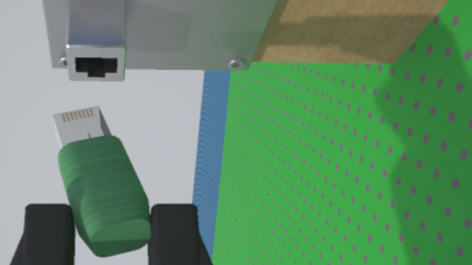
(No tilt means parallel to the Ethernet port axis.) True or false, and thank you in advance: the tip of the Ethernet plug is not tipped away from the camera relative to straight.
False
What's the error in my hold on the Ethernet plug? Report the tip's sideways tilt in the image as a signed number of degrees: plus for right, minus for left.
-13°
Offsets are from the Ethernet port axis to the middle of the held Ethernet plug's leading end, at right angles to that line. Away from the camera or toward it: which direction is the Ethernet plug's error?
Toward the camera.
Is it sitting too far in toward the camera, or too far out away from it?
Too far in toward the camera
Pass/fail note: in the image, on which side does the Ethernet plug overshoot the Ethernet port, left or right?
Left
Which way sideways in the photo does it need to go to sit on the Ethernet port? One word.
right
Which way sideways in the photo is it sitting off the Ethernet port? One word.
left
